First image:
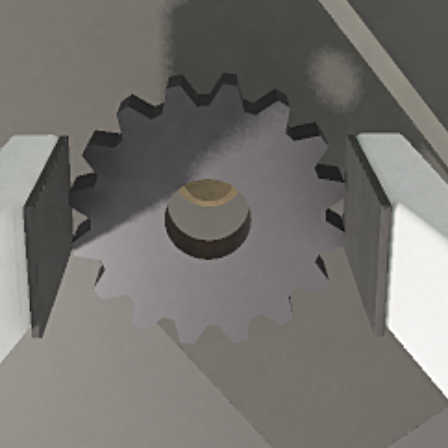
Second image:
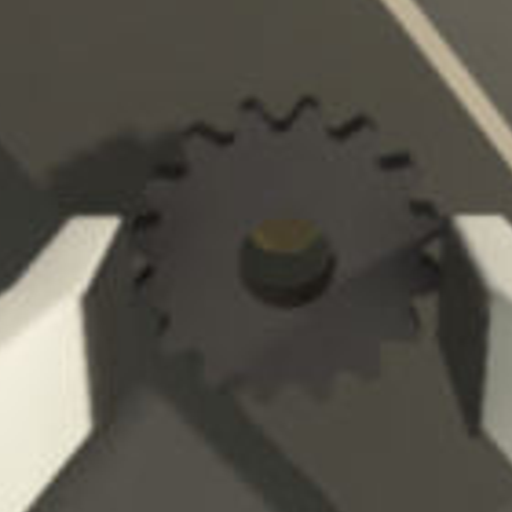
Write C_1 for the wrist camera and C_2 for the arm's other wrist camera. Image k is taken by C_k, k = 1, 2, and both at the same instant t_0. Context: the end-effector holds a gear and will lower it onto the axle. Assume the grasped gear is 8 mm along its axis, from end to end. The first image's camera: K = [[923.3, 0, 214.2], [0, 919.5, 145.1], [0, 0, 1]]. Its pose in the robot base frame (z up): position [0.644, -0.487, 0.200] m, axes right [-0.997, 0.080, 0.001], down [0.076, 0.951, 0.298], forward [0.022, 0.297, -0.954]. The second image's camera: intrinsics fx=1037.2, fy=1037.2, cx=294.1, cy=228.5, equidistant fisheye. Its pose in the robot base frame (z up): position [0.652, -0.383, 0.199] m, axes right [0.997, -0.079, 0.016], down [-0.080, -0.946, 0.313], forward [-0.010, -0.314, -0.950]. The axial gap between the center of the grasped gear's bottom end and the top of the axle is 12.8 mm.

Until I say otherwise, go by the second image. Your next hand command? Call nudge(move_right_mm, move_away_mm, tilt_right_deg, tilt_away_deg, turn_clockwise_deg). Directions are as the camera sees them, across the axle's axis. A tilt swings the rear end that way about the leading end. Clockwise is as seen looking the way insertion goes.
nudge(0.0, 0.1, 0, 0, 0)
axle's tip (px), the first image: (208, 176)
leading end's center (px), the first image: (208, 202)
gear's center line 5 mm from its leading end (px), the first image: (208, 213)
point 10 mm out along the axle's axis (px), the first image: (208, 196)
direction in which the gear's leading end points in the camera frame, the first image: [0.01, -0.29, 0.96]
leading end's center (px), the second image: (285, 244)
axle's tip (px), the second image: (285, 218)
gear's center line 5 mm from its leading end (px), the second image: (286, 255)
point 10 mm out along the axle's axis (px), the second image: (285, 238)
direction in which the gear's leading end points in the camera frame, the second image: [-0.02, -0.32, 0.95]
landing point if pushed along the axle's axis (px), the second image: (285, 217)
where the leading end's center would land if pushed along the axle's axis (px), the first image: (208, 177)
